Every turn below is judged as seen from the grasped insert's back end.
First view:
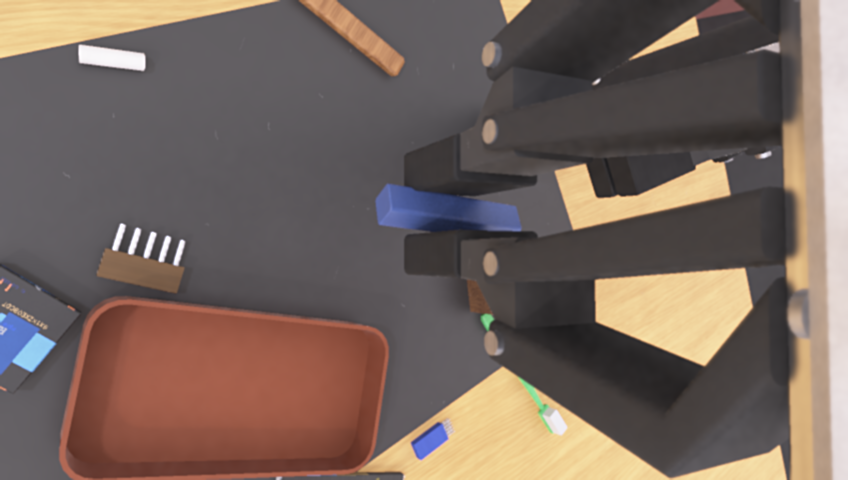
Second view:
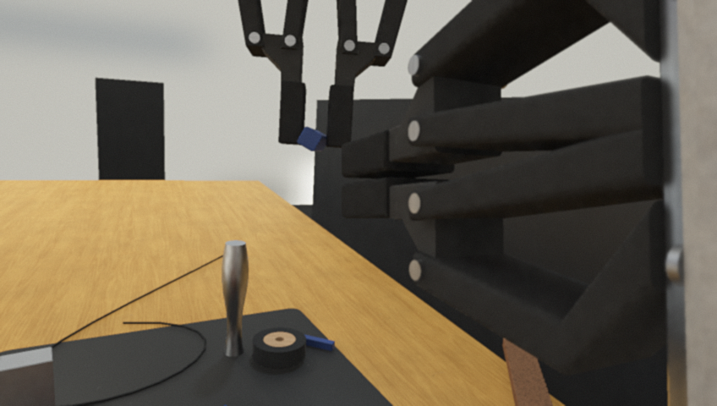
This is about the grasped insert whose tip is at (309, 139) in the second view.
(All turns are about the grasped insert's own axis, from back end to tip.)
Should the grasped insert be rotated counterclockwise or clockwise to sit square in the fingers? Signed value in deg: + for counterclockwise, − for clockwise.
-27

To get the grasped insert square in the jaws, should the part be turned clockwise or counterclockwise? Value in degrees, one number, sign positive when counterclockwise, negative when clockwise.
-27
